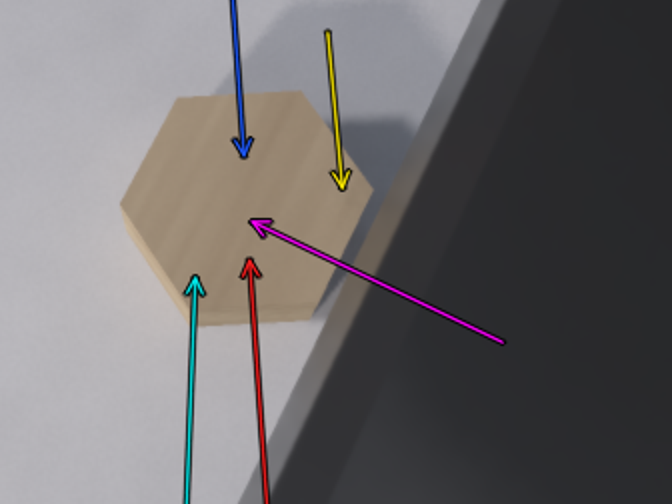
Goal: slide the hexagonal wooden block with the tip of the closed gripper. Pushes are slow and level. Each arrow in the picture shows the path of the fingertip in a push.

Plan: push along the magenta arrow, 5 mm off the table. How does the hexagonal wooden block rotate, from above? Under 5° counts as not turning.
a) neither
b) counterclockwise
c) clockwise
a
